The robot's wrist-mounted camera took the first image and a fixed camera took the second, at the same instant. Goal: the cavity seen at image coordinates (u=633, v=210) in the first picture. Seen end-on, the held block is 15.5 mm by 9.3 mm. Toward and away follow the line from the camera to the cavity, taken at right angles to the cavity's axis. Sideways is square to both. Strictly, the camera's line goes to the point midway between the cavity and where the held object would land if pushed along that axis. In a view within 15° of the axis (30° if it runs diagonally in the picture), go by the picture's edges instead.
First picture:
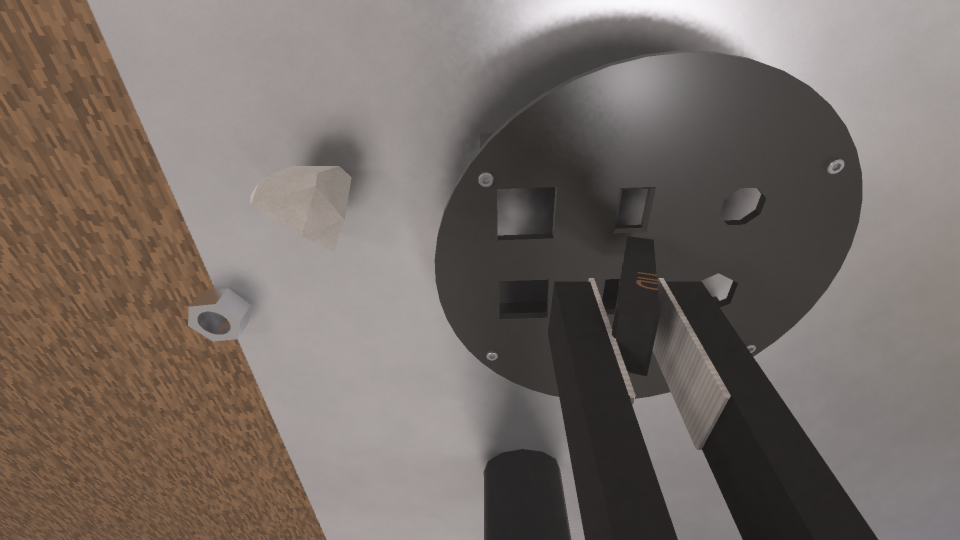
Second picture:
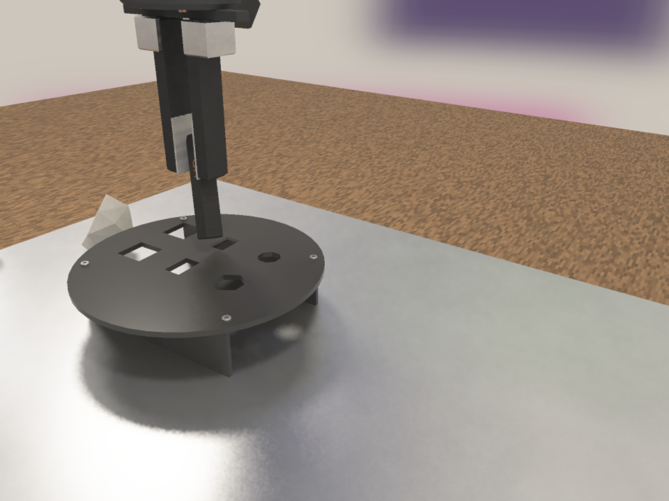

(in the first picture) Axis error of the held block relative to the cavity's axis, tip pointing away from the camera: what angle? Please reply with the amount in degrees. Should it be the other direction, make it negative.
+26

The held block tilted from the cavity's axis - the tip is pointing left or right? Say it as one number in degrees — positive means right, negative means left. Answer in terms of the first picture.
+7

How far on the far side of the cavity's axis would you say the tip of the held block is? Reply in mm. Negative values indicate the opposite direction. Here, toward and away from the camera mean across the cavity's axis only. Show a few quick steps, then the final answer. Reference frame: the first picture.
The first picture: tip at (636, 257), cavity at (633, 210)
The second picture: tip at (210, 238), cavity at (224, 243)
Let g be the gap along the axis, d the offset away from the first picture's camera, and s the offset to the right in the first picture
s ≈ -7.1 mm
In the first picture it looks 15.7 mm out along the axis: 0.56 g + 0.83 d + 0.03 s = 15.7
In the second picture it looks 4.0 mm out along the axis: 0.9 g - 0.42 d - 0.08 s = 4.0
Solving: g = 9.7 mm, d = 12.6 mm
Answer: +12.6

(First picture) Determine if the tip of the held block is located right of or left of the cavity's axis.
Left
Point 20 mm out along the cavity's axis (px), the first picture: (650, 238)
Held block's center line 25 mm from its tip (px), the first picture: (635, 277)
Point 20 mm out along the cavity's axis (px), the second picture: (222, 218)
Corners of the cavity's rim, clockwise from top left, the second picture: (211, 245), (226, 237), (237, 240), (222, 249)
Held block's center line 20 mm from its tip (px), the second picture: (207, 210)
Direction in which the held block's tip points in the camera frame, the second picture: [0.11, 0.99, 0.02]
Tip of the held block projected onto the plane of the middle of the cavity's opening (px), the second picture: (211, 250)
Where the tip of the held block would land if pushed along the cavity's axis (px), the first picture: (629, 243)
